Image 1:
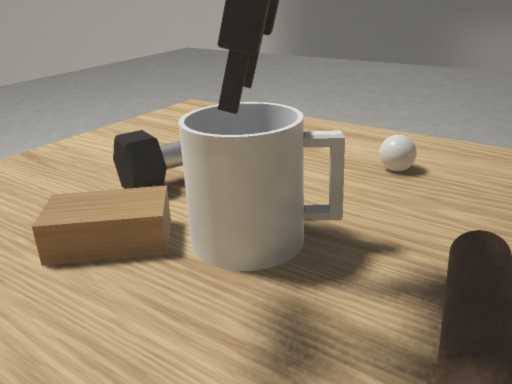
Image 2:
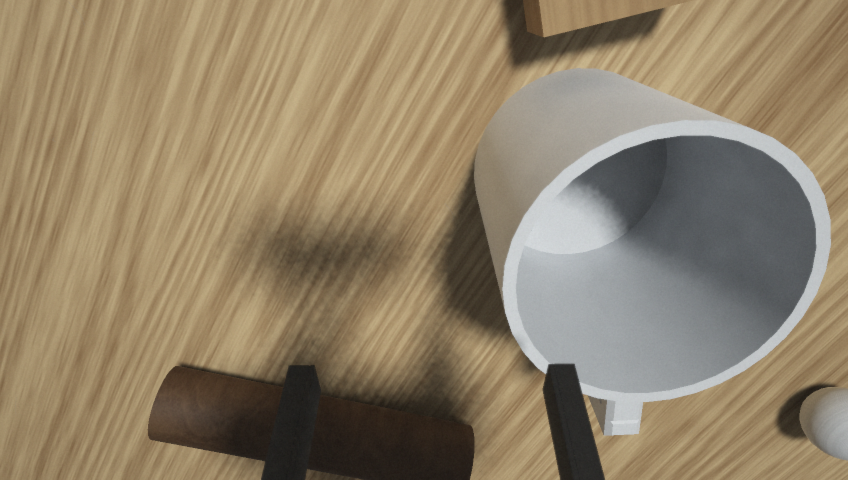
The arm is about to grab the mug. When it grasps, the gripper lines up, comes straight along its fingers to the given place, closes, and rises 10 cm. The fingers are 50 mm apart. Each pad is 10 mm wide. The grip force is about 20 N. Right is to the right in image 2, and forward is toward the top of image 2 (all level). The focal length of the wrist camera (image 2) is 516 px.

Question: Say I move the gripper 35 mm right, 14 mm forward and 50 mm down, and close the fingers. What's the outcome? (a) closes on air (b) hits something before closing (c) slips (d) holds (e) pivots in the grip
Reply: d

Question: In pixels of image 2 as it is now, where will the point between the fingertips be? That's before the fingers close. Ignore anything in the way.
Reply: (548, 227)

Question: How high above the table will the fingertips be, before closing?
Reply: 74 mm

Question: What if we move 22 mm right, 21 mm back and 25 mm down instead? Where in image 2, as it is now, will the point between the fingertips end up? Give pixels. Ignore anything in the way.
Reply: (508, 377)

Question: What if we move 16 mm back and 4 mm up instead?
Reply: (431, 443)

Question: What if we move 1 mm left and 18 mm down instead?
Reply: (426, 328)

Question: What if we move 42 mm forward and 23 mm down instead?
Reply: (431, 160)
